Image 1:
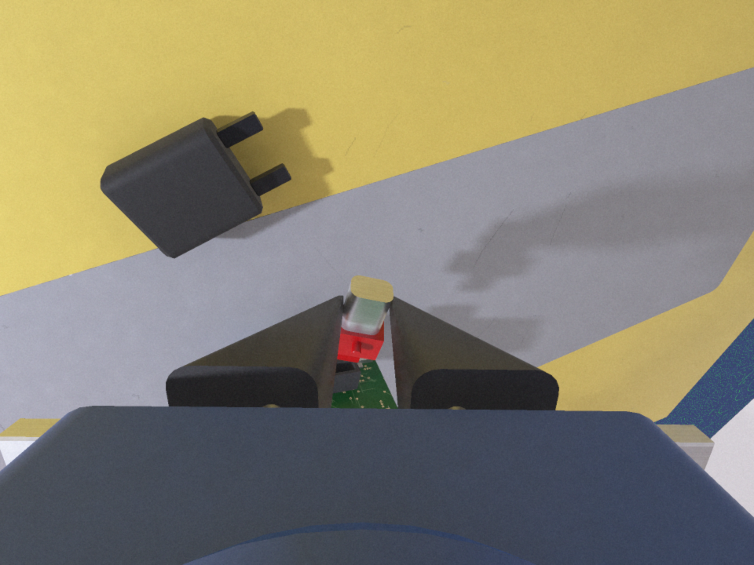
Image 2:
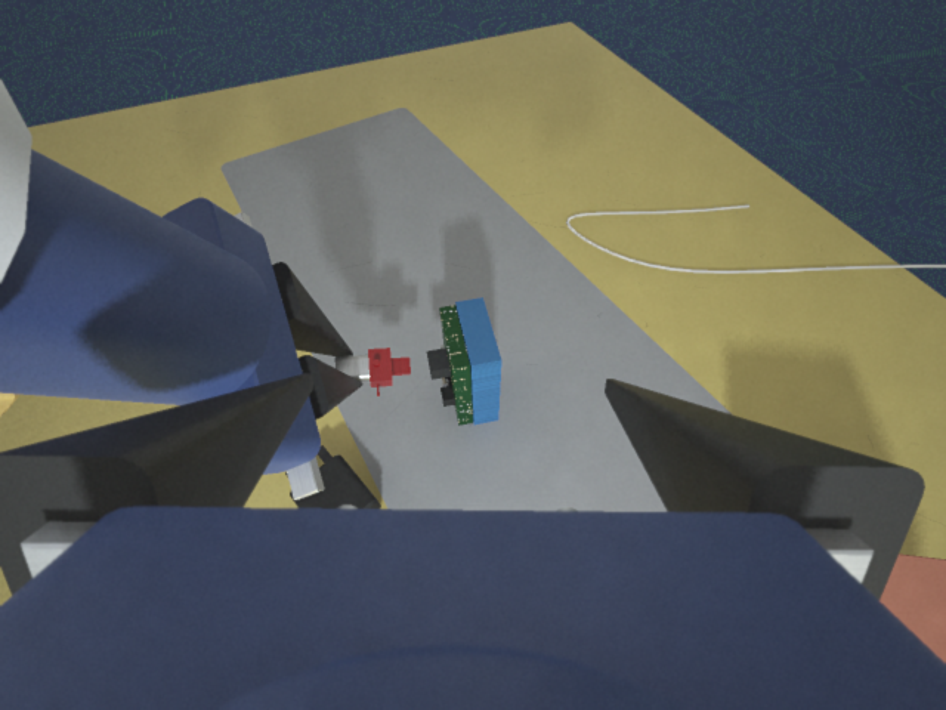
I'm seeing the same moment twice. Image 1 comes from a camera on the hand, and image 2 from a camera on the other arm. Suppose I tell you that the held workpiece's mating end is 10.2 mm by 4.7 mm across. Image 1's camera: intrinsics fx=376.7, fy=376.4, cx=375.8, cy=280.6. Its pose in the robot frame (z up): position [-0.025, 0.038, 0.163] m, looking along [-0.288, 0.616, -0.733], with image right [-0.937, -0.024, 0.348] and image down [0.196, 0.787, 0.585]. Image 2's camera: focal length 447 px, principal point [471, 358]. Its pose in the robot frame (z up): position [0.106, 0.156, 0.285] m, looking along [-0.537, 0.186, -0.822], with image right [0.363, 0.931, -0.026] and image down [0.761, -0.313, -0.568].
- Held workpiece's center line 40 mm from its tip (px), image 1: [369, 296]
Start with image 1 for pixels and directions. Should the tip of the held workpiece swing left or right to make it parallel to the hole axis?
Right
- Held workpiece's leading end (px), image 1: [347, 356]
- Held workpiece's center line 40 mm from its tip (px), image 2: [344, 370]
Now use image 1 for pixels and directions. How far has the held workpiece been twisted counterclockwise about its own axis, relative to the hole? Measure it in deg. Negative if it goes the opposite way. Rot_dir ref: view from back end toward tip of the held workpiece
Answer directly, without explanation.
-19
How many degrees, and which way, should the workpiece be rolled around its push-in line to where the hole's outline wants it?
19° counterclockwise.
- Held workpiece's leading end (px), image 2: [410, 365]
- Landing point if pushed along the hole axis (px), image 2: [428, 362]
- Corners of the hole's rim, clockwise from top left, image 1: [330, 363], [351, 360], [355, 368], [333, 372]
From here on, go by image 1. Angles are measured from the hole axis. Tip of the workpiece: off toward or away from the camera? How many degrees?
Away, 7°
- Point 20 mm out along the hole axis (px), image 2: [397, 371]
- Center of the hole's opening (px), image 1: [342, 366]
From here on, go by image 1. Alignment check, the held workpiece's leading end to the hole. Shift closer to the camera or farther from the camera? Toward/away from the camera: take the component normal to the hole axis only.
Farther
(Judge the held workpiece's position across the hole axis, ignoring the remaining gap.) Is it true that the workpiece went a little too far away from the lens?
No
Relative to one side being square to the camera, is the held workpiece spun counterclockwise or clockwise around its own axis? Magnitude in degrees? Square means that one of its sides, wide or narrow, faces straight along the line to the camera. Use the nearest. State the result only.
Counterclockwise, 13°
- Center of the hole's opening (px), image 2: [428, 365]
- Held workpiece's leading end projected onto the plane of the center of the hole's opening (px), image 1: [344, 373]
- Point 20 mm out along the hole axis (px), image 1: [348, 336]
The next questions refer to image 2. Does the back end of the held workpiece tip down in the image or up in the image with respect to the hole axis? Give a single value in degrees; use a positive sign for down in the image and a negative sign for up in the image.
-7
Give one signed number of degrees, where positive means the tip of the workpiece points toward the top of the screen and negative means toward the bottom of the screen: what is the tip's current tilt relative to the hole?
-7
